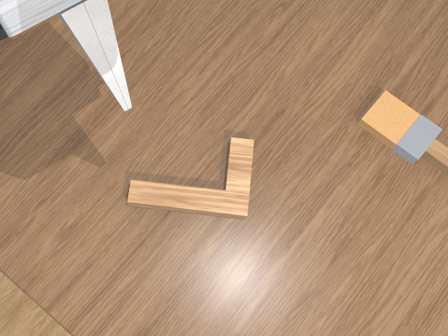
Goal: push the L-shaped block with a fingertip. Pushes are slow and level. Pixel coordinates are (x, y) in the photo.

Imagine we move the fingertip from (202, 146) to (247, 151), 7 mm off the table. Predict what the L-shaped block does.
It slides, and turns clockwise by about 15° (seen from above).
